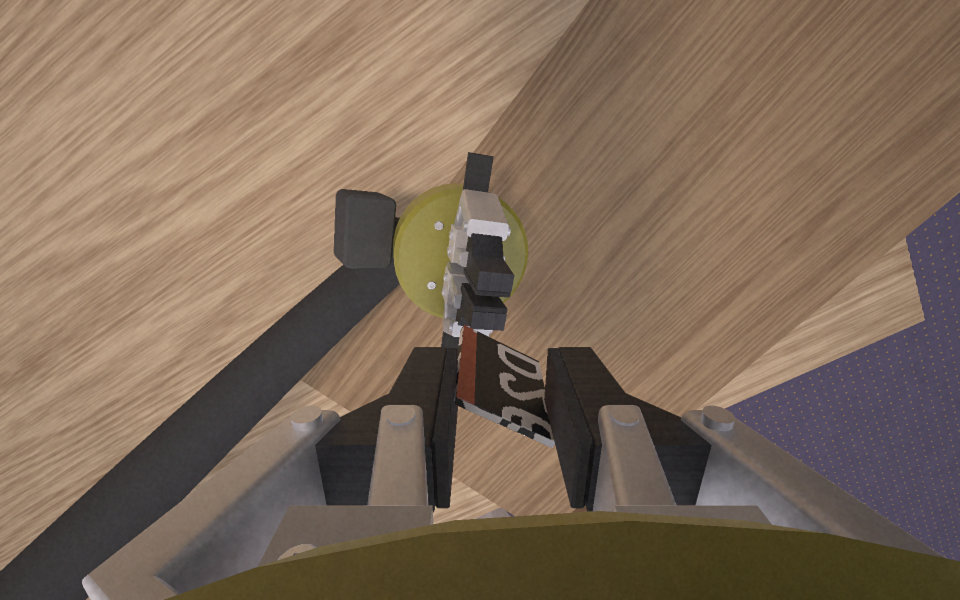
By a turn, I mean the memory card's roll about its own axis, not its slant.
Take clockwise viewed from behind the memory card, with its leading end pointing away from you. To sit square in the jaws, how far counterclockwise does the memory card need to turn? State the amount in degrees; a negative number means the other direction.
29
